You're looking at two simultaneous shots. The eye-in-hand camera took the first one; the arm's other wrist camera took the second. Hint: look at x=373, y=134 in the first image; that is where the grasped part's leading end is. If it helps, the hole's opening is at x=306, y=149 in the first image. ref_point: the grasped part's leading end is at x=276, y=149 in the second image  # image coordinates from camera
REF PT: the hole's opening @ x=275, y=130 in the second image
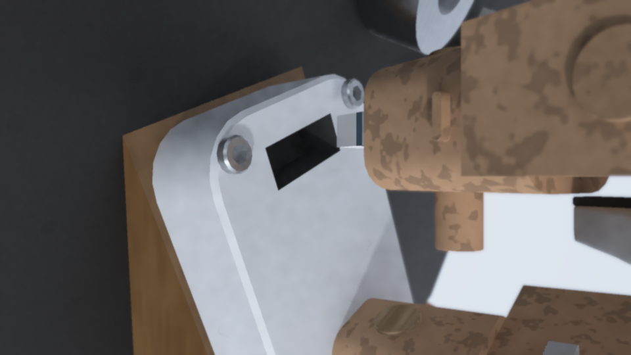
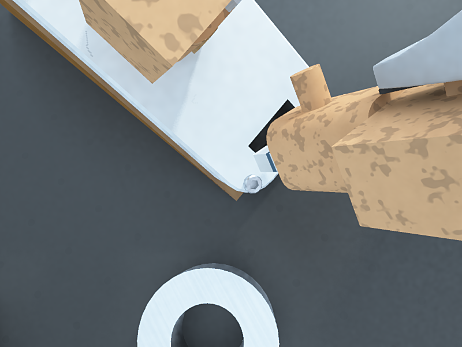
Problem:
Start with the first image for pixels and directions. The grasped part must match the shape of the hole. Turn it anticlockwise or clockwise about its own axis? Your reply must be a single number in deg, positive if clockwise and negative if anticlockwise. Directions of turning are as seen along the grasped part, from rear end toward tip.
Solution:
-23
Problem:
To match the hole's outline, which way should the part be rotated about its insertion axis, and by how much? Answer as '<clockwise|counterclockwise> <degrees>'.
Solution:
counterclockwise 23
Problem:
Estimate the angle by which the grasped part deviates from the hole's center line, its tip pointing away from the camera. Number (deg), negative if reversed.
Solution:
18
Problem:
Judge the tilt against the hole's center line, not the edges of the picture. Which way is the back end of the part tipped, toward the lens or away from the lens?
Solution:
Toward the lens
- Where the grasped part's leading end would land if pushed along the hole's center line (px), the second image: x=261, y=146
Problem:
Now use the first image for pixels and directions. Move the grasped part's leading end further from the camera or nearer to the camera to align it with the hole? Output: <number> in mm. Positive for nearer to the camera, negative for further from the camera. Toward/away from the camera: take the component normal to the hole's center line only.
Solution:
6.8
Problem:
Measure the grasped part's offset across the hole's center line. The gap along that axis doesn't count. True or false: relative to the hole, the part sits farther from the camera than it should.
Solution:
True
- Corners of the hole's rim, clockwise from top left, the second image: x=287, y=98, x=302, y=115, x=264, y=161, x=247, y=146
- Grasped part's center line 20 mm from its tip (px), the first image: x=461, y=124
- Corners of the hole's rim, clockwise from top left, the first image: x=265, y=147, x=330, y=113, x=340, y=150, x=278, y=190
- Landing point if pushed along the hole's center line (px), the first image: x=327, y=138
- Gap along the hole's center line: 10.5 mm
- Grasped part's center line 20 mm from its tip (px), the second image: x=331, y=143
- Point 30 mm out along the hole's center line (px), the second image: x=332, y=136
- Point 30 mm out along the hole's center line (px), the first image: x=462, y=136
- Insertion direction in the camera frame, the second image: [-0.32, -0.17, 0.93]
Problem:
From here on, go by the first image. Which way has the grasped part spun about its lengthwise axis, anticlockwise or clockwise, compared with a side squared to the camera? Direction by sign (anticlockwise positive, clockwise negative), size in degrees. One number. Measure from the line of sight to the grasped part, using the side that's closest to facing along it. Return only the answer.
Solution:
-7
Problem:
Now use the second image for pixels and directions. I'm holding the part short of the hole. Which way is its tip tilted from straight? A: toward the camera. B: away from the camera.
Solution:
A
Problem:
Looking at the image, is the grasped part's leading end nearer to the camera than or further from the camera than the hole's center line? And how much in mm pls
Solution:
4.2 mm nearer
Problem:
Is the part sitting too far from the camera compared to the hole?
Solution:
No
